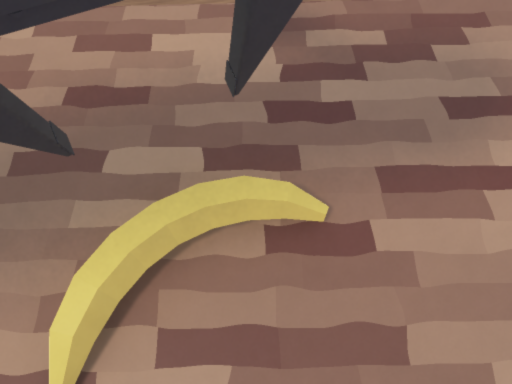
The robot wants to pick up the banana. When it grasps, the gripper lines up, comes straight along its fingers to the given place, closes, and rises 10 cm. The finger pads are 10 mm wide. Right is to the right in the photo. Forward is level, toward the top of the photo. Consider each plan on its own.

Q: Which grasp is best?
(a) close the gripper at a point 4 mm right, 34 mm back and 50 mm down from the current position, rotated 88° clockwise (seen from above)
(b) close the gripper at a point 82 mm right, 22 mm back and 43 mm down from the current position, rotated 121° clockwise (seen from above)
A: (a)
